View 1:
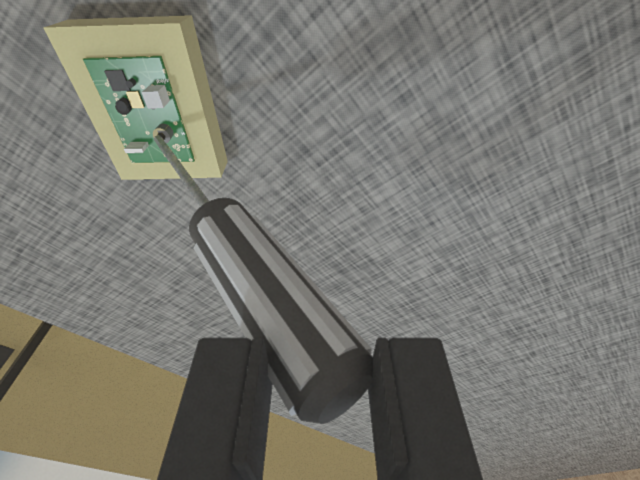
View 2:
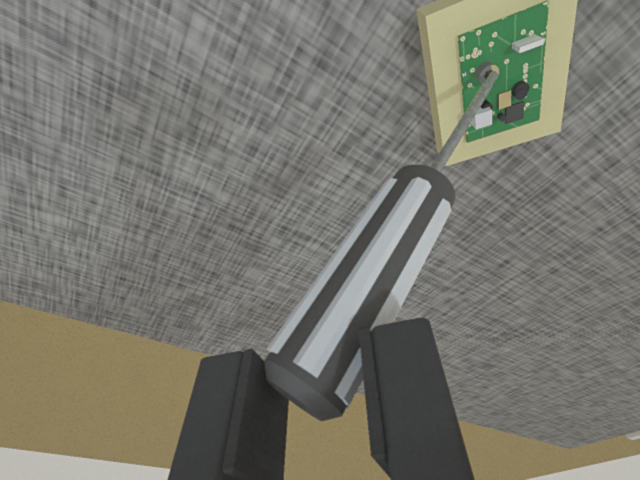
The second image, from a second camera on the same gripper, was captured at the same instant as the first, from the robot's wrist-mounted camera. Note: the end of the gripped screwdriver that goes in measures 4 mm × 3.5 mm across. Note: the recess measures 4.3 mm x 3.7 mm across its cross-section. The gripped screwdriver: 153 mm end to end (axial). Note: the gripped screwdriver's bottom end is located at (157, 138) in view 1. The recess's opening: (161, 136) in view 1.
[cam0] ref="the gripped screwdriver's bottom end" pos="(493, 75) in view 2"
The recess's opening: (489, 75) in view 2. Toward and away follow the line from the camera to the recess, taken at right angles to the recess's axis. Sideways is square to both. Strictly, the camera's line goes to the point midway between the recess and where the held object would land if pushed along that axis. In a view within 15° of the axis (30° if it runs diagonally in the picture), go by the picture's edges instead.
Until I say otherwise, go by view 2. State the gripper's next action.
Tilt the gripped screwdriver's back end 32.3° right and 11.0° up in the image, pivoting on its leading end. Move the gripped screwdriver 1.0 mm left and 0.6 mm down in the image. Then push it straight in.
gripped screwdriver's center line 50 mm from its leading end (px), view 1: (190, 184)
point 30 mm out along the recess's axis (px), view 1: (137, 167)
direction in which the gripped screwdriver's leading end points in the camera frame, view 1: [-0.57, -0.56, 0.60]
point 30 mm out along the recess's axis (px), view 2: (519, 100)
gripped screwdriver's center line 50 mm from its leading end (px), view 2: (454, 138)
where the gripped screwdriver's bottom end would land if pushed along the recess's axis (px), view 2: (491, 73)
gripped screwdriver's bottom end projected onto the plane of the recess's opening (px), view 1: (159, 136)
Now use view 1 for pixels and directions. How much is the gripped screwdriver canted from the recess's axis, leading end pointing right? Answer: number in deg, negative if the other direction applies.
-22.5
